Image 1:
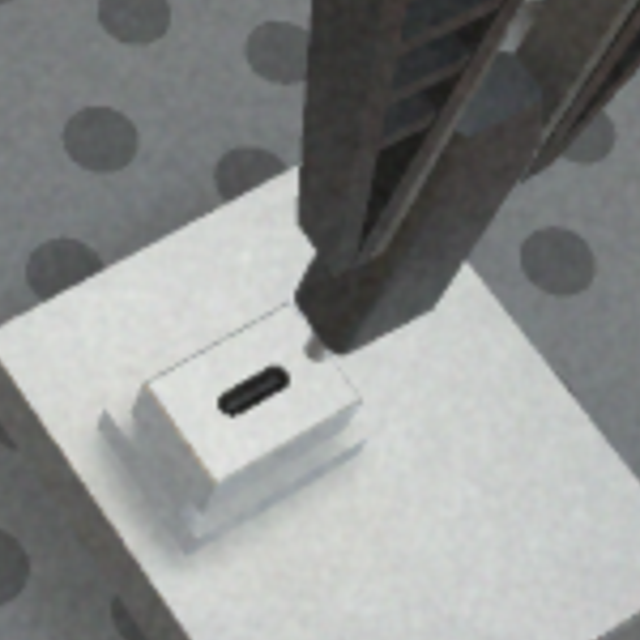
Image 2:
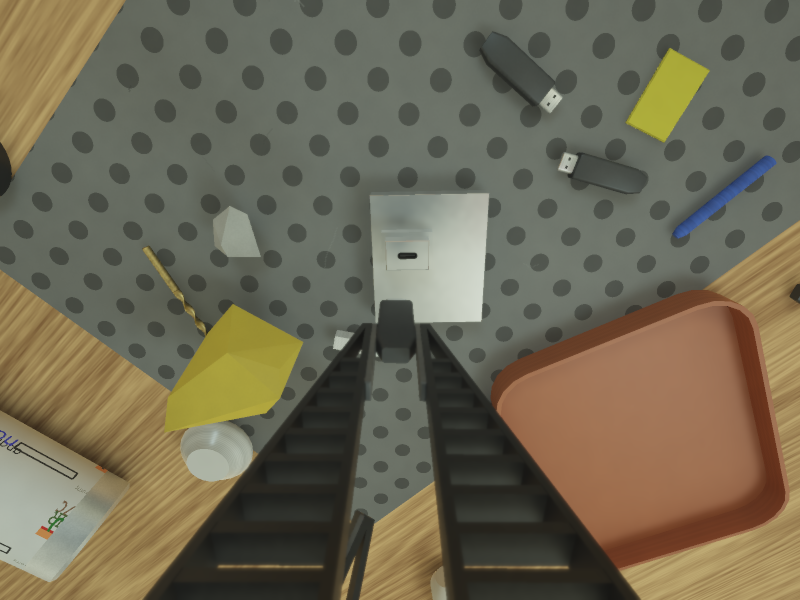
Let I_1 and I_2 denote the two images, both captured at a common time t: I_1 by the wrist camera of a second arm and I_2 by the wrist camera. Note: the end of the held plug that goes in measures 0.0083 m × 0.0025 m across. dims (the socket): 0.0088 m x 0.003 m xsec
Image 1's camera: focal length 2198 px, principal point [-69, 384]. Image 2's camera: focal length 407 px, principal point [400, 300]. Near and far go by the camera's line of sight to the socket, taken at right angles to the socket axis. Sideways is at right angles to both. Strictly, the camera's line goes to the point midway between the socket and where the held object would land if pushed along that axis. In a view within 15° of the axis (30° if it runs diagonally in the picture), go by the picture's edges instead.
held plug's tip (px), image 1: [343, 336]
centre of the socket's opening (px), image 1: [253, 390]
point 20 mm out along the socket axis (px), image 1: [298, 306]
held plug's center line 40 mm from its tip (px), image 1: [484, 95]
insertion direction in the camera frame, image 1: [-0.08, 0.40, 0.91]
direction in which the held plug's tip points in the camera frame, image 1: [-0.08, 0.41, 0.91]
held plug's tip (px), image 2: [396, 301]
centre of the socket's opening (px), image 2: [407, 255]
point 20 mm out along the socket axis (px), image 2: [407, 269]
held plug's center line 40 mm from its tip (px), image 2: [395, 354]
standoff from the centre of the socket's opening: 33 mm
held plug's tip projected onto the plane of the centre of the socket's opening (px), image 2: [397, 273]
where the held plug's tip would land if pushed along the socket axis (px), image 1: [263, 474]
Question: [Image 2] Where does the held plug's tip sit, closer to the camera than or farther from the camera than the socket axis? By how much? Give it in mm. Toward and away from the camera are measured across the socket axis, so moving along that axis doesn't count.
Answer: farther, 8 mm
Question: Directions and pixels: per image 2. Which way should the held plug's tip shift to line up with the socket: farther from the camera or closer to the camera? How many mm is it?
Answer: closer, 8 mm
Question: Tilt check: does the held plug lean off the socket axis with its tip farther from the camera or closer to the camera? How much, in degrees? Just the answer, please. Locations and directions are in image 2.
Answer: 0°
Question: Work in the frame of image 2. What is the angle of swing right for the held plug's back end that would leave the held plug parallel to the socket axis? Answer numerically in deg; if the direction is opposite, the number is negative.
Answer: -1
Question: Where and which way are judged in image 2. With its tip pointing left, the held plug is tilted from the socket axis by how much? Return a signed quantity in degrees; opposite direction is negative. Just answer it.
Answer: +1
